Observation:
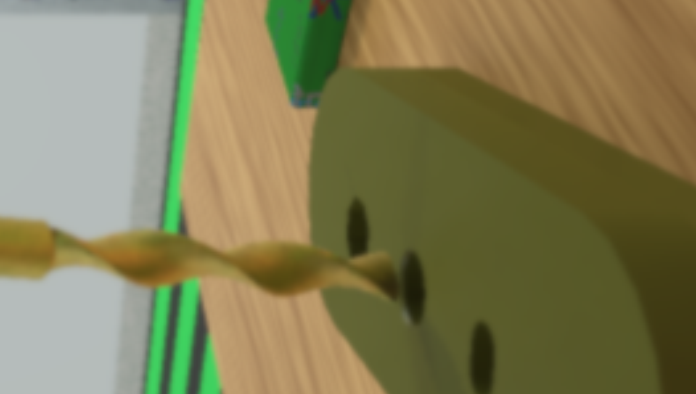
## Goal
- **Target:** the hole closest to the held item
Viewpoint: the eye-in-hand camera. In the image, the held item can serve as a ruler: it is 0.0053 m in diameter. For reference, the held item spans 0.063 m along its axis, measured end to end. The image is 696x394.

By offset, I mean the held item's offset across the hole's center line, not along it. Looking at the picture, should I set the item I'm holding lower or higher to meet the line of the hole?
lower
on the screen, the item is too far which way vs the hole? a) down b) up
b
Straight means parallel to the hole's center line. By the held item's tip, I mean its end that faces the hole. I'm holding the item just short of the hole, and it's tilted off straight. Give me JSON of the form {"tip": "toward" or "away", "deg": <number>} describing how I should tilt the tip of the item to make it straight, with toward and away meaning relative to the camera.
{"tip": "toward", "deg": 16.8}
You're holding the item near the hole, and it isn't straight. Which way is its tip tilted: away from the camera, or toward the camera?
away
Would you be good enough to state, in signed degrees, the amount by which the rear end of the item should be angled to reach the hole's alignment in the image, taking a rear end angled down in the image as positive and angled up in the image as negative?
+3.8°
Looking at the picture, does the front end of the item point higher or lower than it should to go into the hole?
lower
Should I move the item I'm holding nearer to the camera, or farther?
I should move it nearer.
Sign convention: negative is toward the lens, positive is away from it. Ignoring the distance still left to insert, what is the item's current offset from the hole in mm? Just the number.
1
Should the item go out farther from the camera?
No
